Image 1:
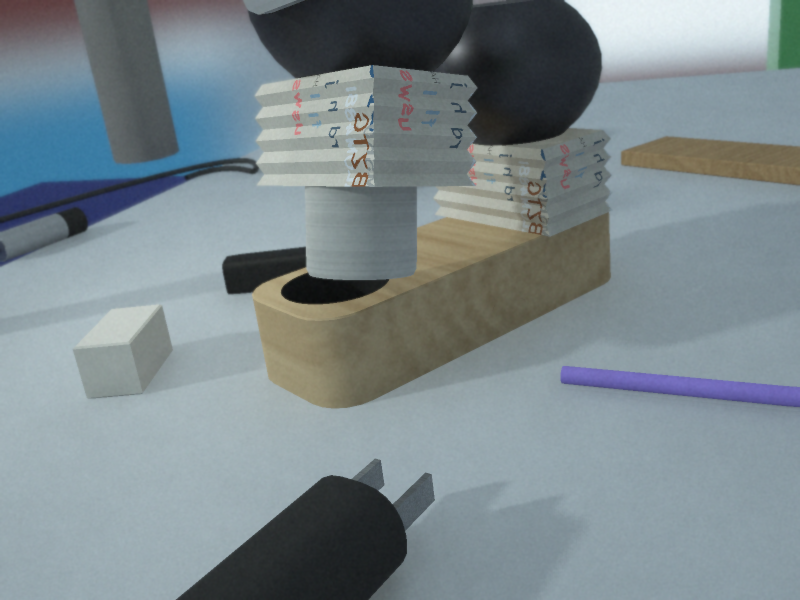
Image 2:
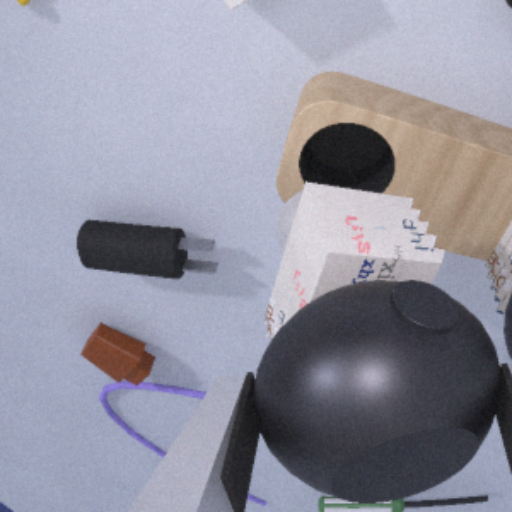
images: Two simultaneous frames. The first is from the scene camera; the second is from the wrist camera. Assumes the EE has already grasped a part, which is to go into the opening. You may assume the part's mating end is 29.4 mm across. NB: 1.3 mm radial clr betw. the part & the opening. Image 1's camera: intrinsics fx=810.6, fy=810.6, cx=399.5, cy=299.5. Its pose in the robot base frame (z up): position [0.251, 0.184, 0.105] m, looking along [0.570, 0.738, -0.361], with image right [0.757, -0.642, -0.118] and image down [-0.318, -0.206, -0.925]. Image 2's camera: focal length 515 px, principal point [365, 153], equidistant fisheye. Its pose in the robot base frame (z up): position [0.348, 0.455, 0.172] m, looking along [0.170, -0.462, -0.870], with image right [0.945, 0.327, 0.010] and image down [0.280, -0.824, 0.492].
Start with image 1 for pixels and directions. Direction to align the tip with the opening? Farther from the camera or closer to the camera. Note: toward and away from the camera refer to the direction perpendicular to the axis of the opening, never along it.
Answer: Farther

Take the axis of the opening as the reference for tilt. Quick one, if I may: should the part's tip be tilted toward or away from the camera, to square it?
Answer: Away

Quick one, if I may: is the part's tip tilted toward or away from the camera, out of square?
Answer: Toward

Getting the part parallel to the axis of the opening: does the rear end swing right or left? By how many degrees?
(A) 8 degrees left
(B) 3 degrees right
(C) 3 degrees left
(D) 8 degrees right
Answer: A
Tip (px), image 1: [361, 273]
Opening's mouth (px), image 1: [335, 283]
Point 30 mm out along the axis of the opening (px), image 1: [319, 182]
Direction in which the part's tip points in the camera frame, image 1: [0.00, 0.99, 0.15]
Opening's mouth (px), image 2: [347, 166]
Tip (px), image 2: [319, 221]
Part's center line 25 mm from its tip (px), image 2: [335, 268]
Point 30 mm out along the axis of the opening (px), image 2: [344, 221]
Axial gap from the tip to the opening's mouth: 7.8 mm
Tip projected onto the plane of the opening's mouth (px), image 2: [320, 207]
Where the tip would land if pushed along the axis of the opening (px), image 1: [365, 300]

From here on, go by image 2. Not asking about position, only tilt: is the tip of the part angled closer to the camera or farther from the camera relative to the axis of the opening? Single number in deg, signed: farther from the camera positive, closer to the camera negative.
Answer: 2

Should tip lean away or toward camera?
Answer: toward
